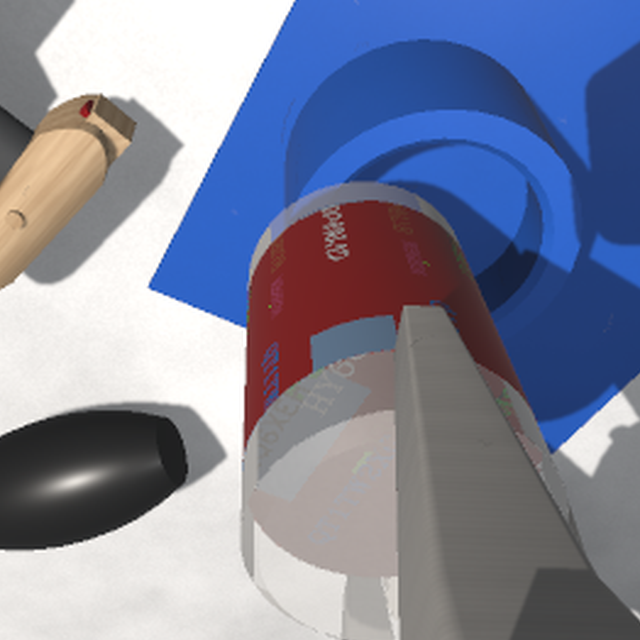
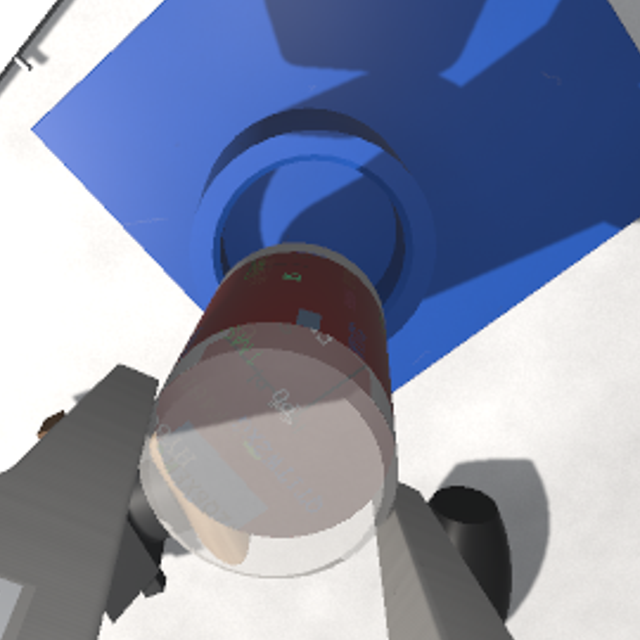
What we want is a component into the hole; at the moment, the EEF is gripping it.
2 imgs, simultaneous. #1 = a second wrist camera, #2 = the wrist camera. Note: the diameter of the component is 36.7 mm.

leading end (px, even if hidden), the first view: [355, 279]
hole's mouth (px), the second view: [312, 255]
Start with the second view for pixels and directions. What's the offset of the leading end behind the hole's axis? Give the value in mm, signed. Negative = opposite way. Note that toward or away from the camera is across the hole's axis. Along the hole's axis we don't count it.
13.1
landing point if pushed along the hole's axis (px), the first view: [353, 261]
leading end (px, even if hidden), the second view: [296, 325]
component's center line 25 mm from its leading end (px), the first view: [370, 360]
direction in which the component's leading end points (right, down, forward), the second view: [0.10, -0.36, 0.93]
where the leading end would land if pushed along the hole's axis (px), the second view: [296, 315]
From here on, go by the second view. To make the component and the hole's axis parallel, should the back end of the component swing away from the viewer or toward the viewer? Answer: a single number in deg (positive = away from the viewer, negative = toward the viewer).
4
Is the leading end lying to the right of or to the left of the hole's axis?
left
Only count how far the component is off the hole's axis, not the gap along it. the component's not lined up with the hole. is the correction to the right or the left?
to the right
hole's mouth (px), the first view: [432, 251]
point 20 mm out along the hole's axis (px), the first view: [449, 321]
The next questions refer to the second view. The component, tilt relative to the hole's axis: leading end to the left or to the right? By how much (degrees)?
5° right
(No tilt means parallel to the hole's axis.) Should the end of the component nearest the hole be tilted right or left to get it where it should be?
left
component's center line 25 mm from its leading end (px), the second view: [287, 371]
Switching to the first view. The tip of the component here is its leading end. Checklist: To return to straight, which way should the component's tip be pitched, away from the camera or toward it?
The tip should be pitched 6° toward the camera.
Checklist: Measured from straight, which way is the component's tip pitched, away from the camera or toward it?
The tip is pitched 6° away from the camera.
